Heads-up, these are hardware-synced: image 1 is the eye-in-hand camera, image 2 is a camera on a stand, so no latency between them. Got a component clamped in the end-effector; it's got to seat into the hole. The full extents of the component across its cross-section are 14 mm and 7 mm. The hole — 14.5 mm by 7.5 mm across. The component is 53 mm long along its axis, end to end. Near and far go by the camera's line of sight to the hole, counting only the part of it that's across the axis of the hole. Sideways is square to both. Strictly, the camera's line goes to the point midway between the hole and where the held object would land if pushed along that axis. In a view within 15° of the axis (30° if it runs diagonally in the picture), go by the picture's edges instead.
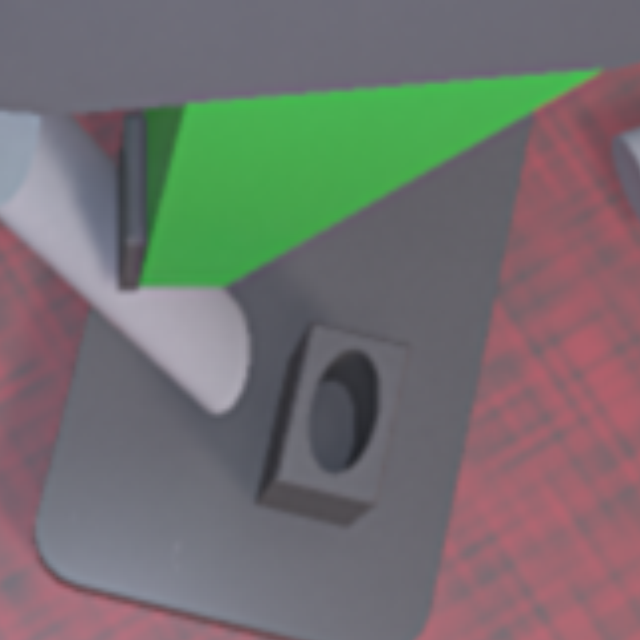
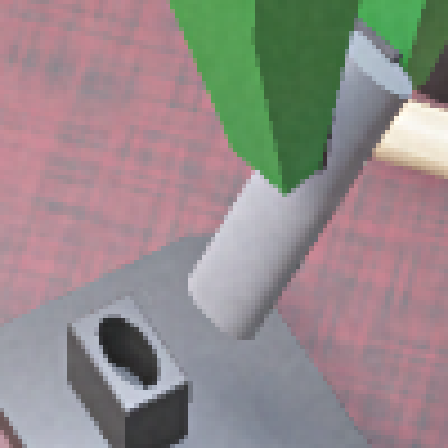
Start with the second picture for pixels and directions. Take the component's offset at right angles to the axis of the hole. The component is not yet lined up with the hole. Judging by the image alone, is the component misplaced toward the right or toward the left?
Toward the right
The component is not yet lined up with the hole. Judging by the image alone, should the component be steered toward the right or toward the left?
Toward the left
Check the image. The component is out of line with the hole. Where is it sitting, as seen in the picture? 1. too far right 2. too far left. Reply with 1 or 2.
1
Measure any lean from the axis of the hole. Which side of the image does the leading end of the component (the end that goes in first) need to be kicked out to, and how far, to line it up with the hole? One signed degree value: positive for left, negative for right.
-21°
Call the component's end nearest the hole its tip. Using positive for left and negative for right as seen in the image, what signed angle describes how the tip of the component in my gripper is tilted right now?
21°
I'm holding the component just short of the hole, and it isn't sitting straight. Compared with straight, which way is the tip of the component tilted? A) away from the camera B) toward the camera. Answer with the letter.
B
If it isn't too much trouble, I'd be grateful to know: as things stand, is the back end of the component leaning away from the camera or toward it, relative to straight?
Away
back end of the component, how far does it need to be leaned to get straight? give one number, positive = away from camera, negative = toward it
-15°
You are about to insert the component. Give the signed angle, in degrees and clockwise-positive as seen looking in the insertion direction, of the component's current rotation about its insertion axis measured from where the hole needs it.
-14°
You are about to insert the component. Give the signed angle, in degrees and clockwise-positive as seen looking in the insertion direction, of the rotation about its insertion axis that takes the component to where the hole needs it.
+14°
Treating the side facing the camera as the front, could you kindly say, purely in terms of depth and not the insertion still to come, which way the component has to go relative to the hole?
Toward the front
